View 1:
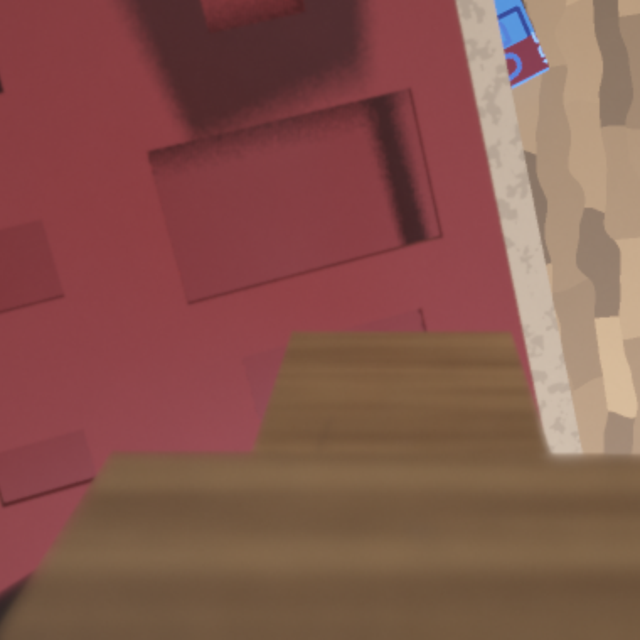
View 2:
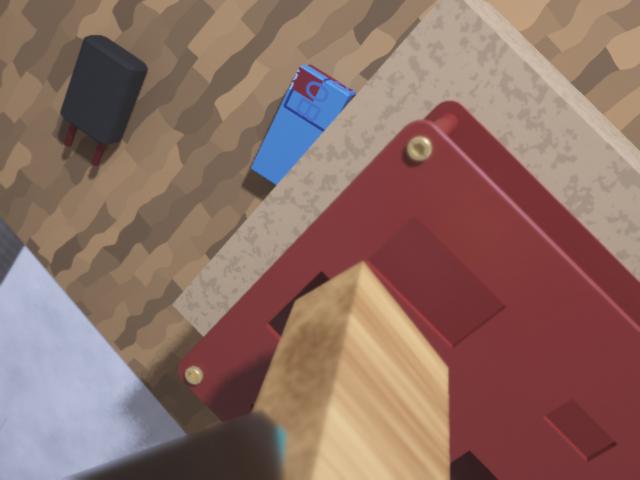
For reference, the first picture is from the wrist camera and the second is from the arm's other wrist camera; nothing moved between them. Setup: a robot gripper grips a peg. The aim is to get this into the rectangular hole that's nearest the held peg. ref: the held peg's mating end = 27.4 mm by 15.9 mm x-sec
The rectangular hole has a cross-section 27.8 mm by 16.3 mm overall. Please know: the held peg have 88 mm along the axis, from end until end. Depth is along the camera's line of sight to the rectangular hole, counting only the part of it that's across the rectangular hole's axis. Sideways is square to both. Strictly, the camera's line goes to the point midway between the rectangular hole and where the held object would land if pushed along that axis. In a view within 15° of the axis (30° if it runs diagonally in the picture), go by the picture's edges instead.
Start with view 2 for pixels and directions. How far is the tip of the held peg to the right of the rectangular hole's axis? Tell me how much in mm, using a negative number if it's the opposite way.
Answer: -6

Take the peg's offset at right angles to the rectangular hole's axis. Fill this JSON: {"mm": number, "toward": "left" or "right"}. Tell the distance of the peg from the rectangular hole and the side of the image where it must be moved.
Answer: {"mm": 6, "toward": "right"}
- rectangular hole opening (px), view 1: (345, 382)
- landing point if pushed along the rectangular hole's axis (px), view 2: (400, 283)
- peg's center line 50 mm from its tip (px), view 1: (400, 613)

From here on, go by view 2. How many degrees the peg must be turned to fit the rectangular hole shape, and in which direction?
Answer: 12° counterclockwise

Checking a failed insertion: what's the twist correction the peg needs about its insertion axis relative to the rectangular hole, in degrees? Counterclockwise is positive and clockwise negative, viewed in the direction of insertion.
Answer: 12°
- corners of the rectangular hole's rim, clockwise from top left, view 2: (365, 261), (414, 215), (506, 307), (451, 348)
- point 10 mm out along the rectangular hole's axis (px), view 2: (425, 301)
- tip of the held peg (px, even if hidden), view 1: (401, 388)
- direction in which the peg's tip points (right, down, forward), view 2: [0.17, -0.45, 0.88]
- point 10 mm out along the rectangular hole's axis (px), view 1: (356, 404)
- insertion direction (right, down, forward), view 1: [-0.19, -0.16, 0.97]
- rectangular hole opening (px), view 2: (433, 283)

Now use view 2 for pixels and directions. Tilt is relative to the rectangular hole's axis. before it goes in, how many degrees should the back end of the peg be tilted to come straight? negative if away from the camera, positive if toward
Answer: +4°

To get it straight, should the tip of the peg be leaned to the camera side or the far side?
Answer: Lean it 4° to the far side.

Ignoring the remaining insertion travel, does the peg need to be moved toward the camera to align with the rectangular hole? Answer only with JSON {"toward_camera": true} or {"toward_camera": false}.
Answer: {"toward_camera": true}
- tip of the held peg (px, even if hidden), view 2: (372, 330)

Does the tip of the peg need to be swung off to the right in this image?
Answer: Yes.

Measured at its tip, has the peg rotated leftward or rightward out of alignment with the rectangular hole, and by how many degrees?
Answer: Leftward, 12°
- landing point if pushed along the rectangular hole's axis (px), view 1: (367, 339)

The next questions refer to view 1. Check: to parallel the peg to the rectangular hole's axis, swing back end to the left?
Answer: no

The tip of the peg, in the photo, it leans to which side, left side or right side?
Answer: right
